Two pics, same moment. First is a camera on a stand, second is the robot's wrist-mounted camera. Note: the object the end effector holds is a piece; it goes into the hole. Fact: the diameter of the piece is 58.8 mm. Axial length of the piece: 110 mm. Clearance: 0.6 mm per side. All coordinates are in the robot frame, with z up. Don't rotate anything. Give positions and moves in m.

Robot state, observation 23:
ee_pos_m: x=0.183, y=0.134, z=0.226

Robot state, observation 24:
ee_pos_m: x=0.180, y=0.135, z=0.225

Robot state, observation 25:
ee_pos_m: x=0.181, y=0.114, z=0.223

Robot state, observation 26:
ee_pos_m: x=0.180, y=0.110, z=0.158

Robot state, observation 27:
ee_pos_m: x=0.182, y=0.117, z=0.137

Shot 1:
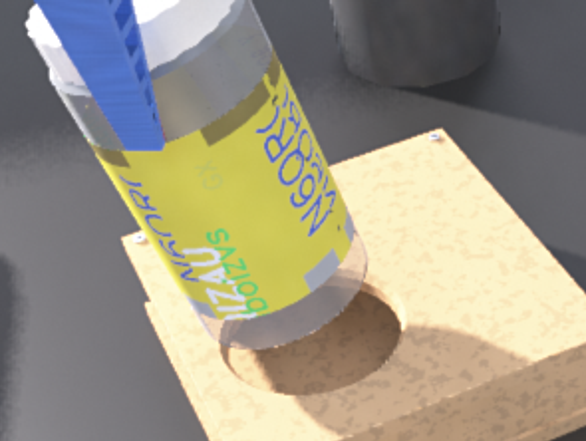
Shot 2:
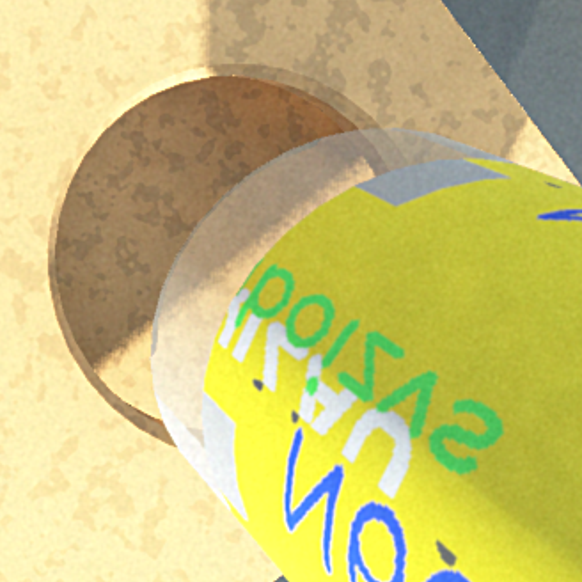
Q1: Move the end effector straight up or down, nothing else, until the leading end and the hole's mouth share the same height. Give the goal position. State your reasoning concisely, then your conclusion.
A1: Now at x=0.182, y=0.117, z=0.137
Move by x=0.000, y=0.000, z=-0.020
x: 0.182 + 0.000 = 0.182
y: 0.117 + 0.000 = 0.117
z: 0.137 - 0.020 = 0.117
Answer: x=0.182, y=0.117, z=0.117
